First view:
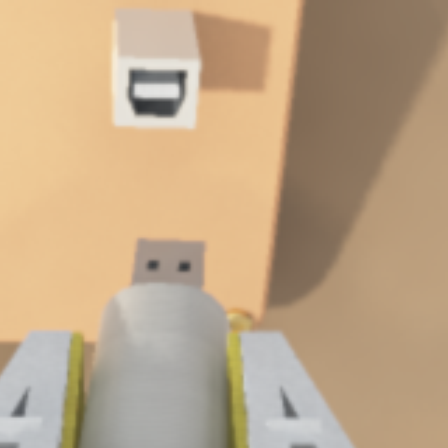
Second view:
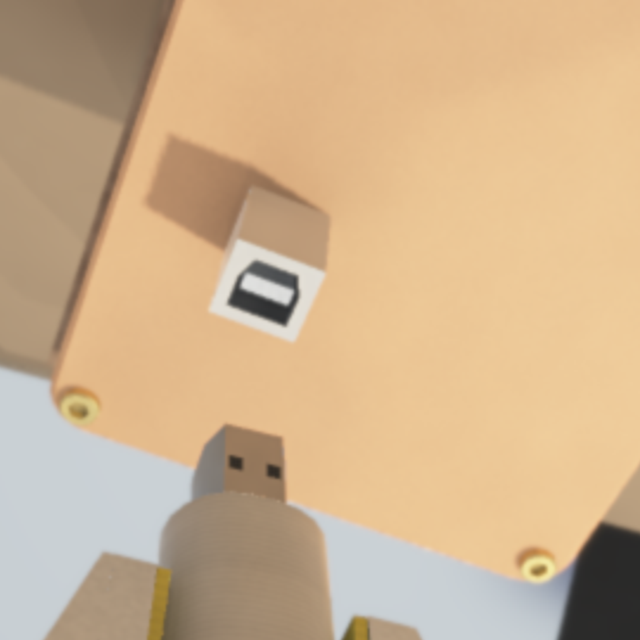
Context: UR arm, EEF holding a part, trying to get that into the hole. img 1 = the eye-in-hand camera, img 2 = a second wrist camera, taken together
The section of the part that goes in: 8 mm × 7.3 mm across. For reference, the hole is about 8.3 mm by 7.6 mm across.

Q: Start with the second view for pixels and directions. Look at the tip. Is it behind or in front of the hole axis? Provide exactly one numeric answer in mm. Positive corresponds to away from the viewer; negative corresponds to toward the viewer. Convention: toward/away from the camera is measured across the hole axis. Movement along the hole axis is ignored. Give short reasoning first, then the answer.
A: The second view: tip at (242, 457), hole at (266, 292)
The first view: tip at (170, 264), hole at (156, 93)
Let g be the gap along the axis, d the offset away from the second view's camera, and s the offset to the right in the second view
s ≈ 0.7 mm
In the second view it looks 15.9 mm out along the axis: 0.48 g + 0.88 d = 15.9
In the first view it looks 20.2 mm out along the axis: 0.46 g - 0.88 d + 0.04 s = 20.2
Solving: g = 38.4 mm, d = -2.9 mm
=> -2.9

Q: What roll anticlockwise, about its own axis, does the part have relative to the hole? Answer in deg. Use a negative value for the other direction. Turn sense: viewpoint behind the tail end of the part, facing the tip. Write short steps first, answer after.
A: Across its tip, its midline runs from (202, 448) to (282, 467)
Matched to the hole, that would run from (202, 446) to (282, 468)
So it's rolled about 3° anticlockwise
=> 3

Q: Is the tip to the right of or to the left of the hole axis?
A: Right

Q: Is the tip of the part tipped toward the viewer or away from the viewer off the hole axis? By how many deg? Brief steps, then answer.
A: Tip at (242, 457)
20 mm back along its center line: (242, 614)
If it were straight, that would be at (216, 606)
The difference has a component of 4.5 px away from the viewer
At about 9.15 px/mm, that's 4.5 / 9.15 = 0.5 mm
Its tail end leans asin(0.5 / 20) = 1° that way, so its tip points toward the viewer
=> 1° toward

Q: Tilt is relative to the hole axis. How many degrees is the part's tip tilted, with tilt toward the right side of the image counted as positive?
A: -6°

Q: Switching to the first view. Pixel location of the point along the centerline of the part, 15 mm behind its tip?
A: (163, 342)

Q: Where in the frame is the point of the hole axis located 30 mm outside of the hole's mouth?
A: (169, 206)

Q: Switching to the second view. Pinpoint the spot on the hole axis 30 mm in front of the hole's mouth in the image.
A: (241, 429)

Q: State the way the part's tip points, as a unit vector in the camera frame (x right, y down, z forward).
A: [-0.06, -0.56, 0.83]

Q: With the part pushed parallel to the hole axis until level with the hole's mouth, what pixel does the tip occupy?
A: (275, 274)

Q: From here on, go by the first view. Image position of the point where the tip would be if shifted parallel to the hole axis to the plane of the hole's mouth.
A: (154, 110)
